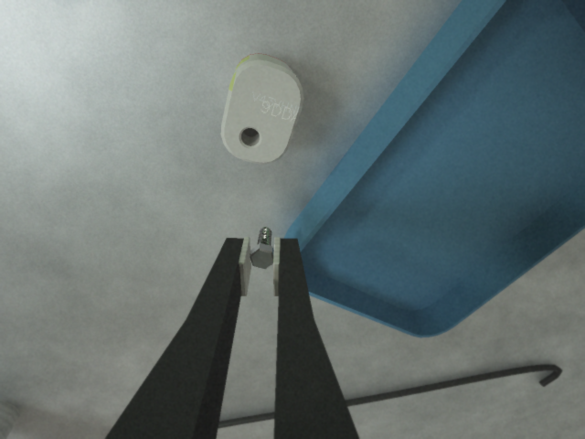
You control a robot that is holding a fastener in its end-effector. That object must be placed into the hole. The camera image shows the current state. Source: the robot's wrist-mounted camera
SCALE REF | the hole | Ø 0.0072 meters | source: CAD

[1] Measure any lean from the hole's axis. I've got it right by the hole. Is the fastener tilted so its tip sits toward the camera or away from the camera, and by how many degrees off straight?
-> Tip away from the camera, 5°

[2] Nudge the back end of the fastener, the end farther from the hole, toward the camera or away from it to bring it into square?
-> Away from it

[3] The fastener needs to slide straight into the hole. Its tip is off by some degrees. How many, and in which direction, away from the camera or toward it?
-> 5 degrees, away from the camera.

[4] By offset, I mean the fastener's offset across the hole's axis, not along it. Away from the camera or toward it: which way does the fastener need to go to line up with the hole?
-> toward

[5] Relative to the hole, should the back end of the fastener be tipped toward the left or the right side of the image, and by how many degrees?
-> Toward the right side, 5 degrees

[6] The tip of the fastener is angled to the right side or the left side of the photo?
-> It is angled to the right side.

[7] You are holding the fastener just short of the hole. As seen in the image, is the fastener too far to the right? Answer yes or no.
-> Yes

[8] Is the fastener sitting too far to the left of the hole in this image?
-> No

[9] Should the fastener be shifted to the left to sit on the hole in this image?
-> Yes
